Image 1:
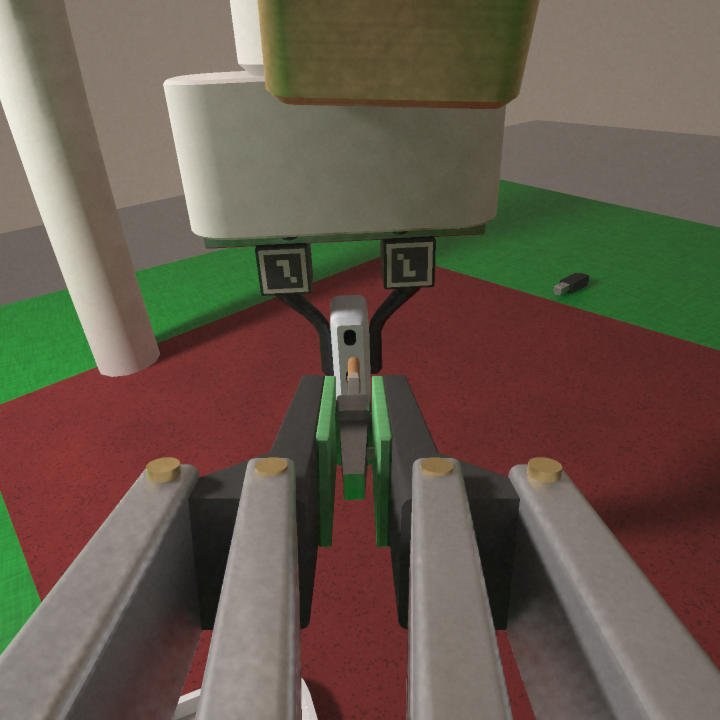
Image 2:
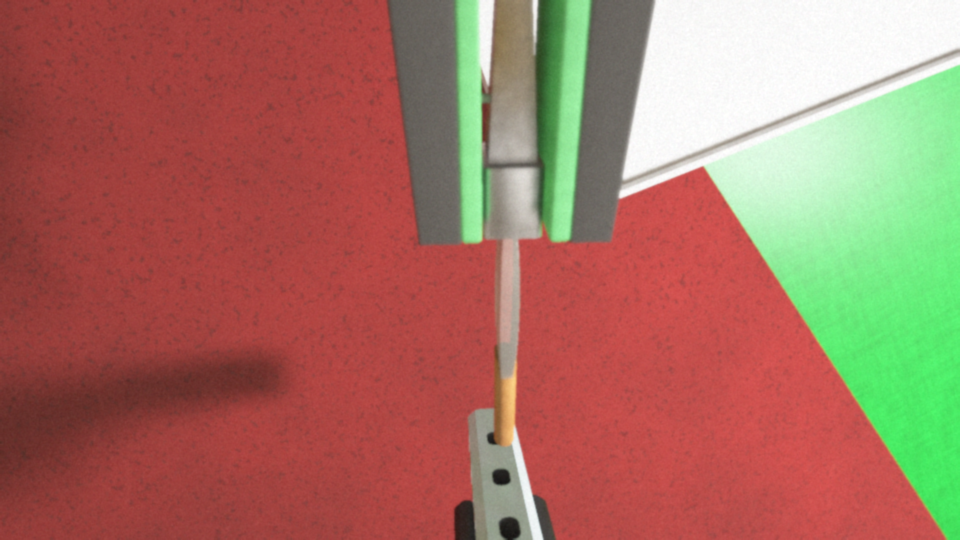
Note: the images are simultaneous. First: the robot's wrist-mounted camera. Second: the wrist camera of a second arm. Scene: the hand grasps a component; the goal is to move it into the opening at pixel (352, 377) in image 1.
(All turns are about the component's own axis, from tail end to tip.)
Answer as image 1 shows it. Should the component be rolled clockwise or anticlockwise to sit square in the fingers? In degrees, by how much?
clockwise, 1.6 degrees
